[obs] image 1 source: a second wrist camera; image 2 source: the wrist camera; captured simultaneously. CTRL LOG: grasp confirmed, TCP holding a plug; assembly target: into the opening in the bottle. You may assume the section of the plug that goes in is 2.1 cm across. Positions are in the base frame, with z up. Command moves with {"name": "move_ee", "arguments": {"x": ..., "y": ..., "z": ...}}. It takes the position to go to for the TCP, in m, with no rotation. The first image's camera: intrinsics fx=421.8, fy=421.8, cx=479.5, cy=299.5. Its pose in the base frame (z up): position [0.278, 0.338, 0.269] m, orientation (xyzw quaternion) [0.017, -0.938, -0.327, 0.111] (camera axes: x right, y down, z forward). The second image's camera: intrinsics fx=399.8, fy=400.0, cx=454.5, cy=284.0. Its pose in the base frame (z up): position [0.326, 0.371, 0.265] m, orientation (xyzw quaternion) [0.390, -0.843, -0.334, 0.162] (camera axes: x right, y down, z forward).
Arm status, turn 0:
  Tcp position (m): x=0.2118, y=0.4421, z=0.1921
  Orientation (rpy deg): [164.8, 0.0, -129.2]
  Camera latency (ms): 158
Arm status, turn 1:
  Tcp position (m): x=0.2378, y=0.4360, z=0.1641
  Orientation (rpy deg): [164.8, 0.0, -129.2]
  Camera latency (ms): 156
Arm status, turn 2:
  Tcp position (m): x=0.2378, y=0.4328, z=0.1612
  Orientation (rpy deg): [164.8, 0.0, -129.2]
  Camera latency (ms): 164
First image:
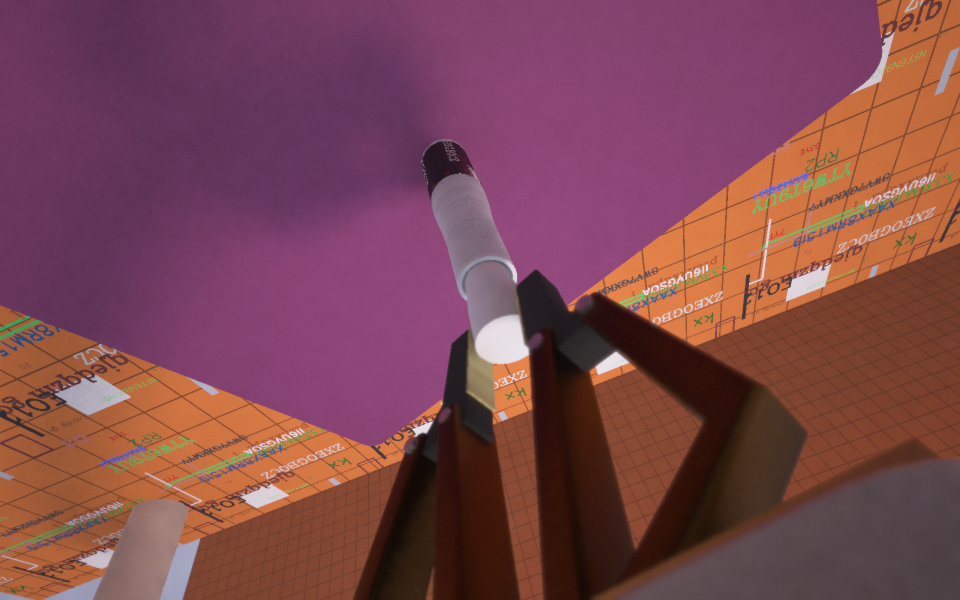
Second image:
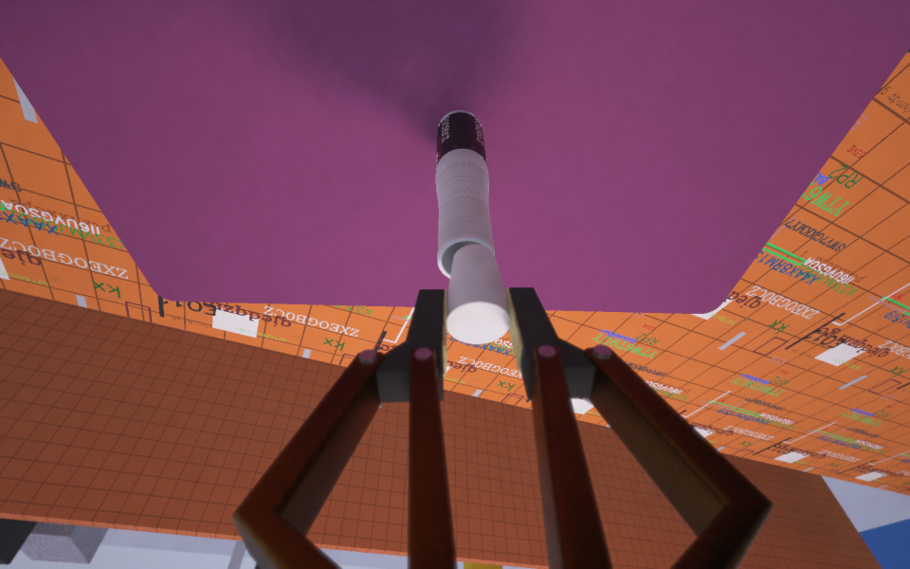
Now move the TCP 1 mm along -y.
{"name": "move_ee", "arguments": {"x": 0.2378, "y": 0.4318, "z": 0.1612}}
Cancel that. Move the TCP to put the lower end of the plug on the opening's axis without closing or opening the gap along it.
{"name": "move_ee", "arguments": {"x": 0.2356, "y": 0.4384, "z": 0.1612}}
